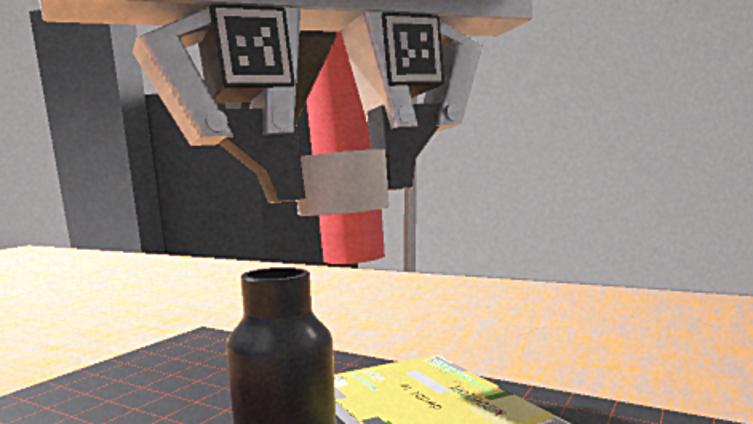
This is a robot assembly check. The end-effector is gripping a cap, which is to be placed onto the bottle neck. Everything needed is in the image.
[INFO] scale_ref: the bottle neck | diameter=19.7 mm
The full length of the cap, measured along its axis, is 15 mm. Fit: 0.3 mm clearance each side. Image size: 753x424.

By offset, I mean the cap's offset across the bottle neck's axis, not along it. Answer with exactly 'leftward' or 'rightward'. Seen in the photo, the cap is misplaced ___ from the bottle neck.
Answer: rightward
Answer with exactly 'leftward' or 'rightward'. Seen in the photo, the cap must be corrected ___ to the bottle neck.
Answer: leftward
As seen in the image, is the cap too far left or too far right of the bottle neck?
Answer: Too far right
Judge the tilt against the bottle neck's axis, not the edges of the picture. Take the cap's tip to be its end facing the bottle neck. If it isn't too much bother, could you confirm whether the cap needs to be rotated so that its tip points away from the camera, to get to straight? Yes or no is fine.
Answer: Yes
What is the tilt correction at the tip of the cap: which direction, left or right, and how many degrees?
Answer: Left, 3.5°
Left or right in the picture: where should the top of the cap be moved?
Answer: Right
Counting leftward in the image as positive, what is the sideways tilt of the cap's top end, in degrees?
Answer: 3.5°
